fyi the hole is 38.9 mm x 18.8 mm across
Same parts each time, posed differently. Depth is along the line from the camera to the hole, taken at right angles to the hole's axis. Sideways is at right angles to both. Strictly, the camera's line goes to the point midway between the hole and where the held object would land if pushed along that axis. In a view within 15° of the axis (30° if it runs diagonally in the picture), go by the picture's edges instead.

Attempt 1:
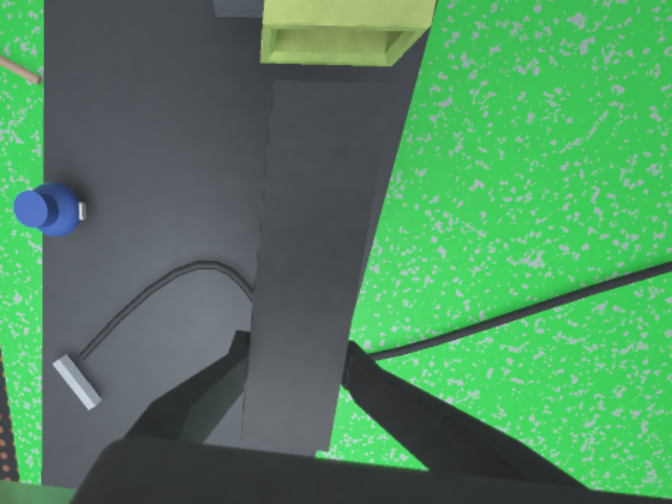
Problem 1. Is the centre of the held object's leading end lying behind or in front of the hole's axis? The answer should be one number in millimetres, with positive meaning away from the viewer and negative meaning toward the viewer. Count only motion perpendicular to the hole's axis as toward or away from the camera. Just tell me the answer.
0.0

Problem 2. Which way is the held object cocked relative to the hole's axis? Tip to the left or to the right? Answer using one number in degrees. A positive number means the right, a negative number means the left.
0

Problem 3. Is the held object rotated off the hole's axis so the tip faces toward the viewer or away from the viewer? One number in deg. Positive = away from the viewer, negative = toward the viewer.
0

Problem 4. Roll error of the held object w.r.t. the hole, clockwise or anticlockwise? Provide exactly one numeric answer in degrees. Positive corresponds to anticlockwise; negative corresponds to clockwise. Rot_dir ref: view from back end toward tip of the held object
0
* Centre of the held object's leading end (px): x=328, y=91

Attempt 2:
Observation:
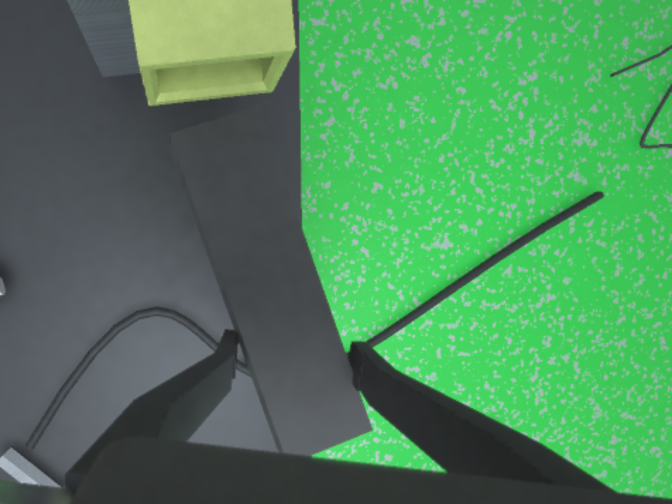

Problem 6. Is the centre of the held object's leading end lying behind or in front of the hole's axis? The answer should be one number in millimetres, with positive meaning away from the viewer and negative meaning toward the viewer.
22.1

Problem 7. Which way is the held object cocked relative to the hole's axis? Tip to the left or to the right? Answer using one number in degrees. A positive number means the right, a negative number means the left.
-12

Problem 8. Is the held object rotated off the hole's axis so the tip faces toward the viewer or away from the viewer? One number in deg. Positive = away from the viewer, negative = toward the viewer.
7

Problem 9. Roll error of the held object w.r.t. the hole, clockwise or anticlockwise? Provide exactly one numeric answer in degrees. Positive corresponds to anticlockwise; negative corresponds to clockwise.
-2
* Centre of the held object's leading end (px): x=212, y=130

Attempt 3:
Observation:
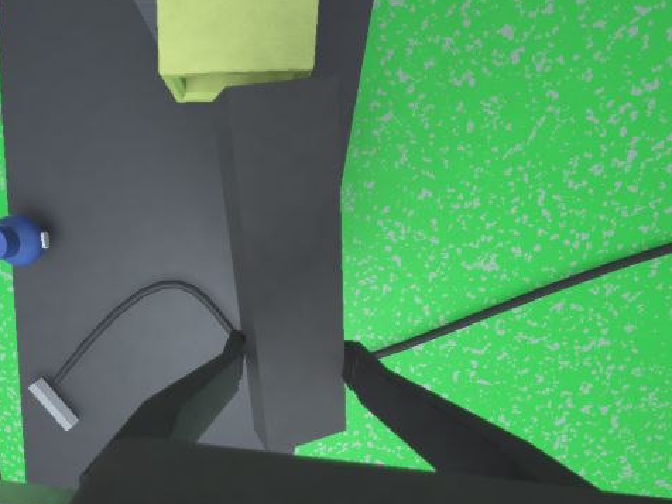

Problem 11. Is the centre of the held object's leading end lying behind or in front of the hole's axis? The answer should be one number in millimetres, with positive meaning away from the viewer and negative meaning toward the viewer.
-9.1

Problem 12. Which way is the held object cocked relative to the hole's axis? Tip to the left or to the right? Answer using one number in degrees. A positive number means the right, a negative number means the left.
-8

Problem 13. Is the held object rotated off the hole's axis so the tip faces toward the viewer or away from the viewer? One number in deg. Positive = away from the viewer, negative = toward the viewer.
-6

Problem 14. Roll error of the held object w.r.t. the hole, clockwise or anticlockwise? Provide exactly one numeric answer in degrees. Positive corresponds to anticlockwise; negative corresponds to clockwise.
-20
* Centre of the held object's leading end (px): x=272, y=89

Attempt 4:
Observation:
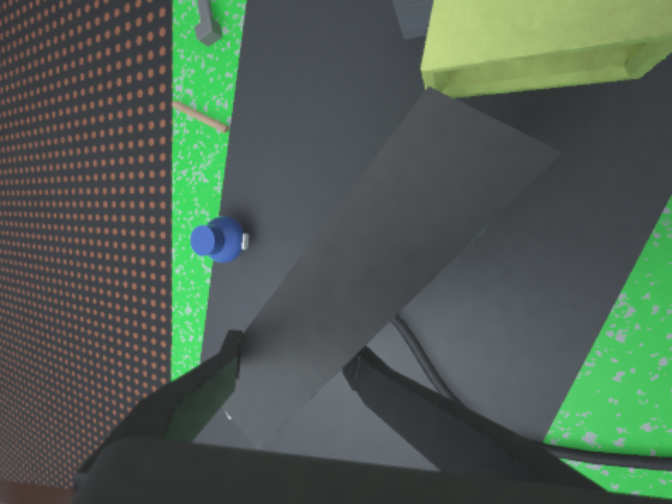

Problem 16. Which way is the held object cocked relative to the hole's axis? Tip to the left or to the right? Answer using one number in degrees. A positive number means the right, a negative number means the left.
30

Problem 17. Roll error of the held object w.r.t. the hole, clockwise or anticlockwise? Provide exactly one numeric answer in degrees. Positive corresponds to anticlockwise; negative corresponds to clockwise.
2
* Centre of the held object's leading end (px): x=489, y=125
